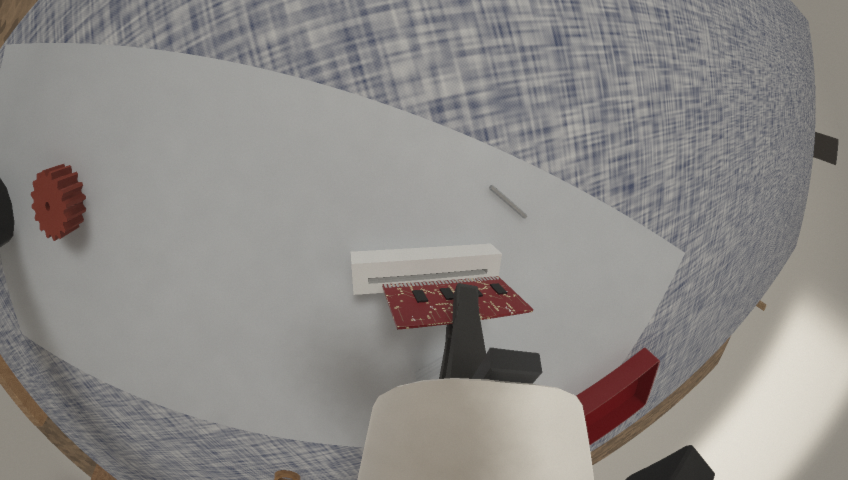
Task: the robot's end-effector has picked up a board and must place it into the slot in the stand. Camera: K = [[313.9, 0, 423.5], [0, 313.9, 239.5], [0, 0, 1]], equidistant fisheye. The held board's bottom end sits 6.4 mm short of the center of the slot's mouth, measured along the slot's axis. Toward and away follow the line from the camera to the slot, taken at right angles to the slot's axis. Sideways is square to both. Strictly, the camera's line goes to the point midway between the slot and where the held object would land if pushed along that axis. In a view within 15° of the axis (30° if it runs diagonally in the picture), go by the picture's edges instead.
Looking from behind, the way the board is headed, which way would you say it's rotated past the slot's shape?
Clockwise.
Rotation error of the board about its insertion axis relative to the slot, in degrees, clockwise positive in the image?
+2
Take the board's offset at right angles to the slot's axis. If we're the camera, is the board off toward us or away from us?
away from us
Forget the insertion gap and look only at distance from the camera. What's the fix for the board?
Move it toward the camera.
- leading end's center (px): (443, 281)
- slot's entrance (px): (430, 276)
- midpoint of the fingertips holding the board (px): (461, 300)
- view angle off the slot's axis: 32 deg
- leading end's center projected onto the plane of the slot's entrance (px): (440, 275)
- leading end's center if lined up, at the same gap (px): (433, 282)
